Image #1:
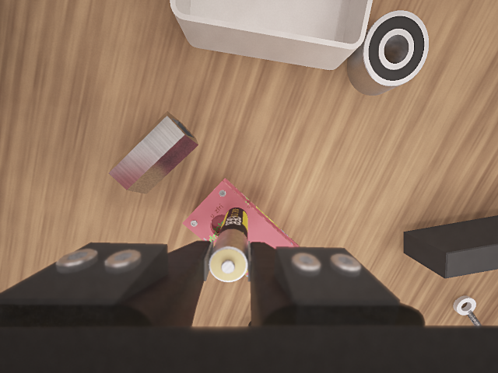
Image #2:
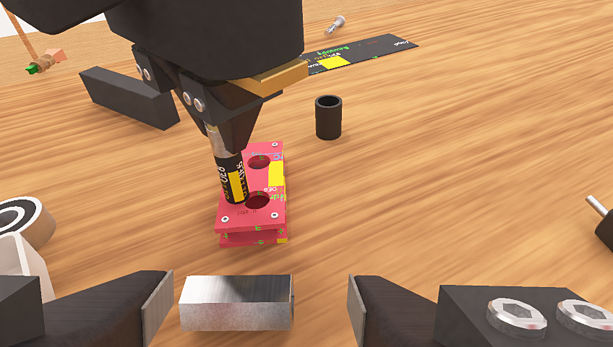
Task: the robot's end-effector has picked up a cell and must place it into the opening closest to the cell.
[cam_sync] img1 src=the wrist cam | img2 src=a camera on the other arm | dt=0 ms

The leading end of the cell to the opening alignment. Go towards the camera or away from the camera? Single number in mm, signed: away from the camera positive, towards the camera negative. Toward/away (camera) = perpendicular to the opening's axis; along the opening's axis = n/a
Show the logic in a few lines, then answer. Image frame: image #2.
Image #2: leading end at (237, 196), opening at (256, 199)
Image #1: leading end at (236, 217), opening at (222, 226)
Let g be the gap along the axis, d the offset away from image #2's camera, and s the offset to the right in image #2
s ≈ -10.1 mm
In image #2 it looks 4.2 mm out along the axis: 0.72 g + 0.69 d + 0.02 s = 4.2
In image #1 it looks 7.0 mm across the axis (right is positive): 0.98 d - 0.21 s = 7.0
Solving: g = 1.3 mm, d = 5.0 mm
Final answer: -5.0
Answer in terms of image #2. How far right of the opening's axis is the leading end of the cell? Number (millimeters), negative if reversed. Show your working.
Leading end at (237, 196), opening at (256, 199)
Gap along the axis ≈ 1.5 mm
Pushed straight in, it lands at (238, 197)
Its miss has a component of 17.5 px left
Scale that way ≈ 1.73 px/mm
Offset = 17.5 / 1.73 = 10.1 mm
Final answer: -10.1
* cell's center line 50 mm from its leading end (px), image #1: (228, 265)
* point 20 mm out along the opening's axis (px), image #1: (217, 240)
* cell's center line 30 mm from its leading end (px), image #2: (228, 155)
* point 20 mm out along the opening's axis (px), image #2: (251, 173)
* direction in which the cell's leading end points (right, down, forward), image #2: [0.04, 0.76, 0.65]
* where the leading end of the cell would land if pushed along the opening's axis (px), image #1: (236, 217)
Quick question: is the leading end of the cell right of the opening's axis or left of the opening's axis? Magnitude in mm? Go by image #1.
right, 7.7 mm
